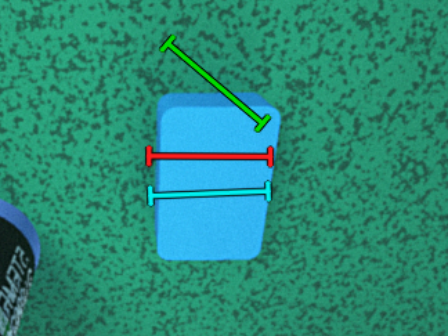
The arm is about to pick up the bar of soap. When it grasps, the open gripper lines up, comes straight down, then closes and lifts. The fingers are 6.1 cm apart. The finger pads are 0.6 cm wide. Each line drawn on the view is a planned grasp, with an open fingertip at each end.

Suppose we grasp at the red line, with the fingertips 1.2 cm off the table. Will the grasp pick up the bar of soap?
Yes
